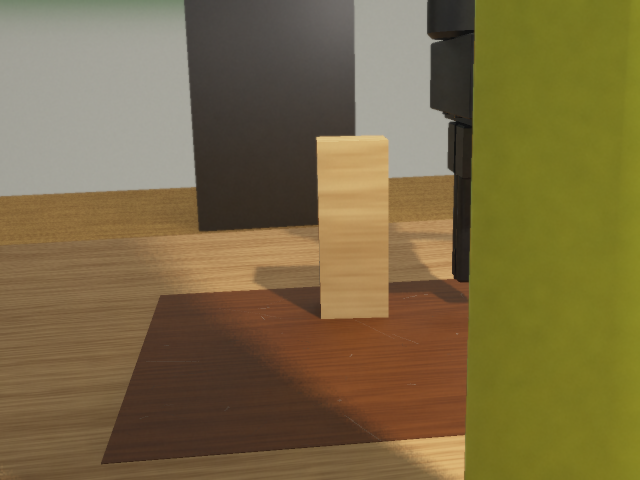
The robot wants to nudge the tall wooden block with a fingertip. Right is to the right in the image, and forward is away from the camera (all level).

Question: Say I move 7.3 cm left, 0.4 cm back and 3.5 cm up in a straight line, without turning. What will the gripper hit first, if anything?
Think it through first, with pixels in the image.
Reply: Path of the gripper's tip: (465, 278) to (343, 225)
Height above the table: 1.6 cm to 5.1 cm
After 4.5 cm, a finger hits the tall wooden block at (384, 140).
Answer: The tall wooden block
